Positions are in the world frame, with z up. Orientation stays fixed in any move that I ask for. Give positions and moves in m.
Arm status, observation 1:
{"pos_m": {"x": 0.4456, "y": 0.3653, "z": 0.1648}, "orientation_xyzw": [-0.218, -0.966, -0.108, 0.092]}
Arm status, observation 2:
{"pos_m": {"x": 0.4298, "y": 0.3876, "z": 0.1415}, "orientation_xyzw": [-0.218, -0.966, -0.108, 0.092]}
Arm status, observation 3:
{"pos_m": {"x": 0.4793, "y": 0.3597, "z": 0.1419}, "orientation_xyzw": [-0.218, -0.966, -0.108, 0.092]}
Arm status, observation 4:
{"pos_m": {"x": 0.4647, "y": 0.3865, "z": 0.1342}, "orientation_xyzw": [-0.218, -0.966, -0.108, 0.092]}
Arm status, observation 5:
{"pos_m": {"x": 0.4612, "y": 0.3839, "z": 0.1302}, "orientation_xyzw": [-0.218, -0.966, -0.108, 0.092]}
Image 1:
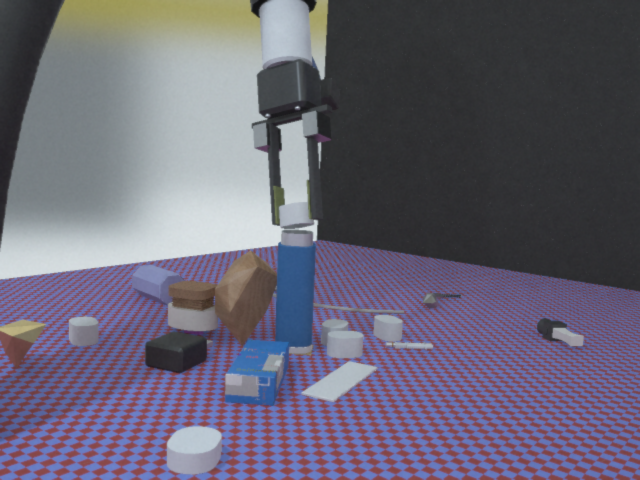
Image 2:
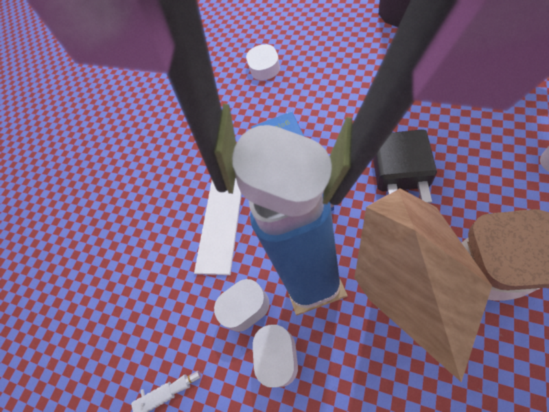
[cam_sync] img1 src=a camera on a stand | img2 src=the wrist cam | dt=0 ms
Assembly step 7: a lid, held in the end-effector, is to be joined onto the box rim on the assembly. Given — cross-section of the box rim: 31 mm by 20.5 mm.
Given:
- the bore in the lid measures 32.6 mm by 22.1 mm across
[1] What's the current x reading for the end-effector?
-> 0.4612
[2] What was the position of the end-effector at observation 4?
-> {"x": 0.4647, "y": 0.3865, "z": 0.1342}
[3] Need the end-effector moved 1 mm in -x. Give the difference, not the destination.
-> {"x": -0.0010, "y": 0.0000, "z": 0.0000}
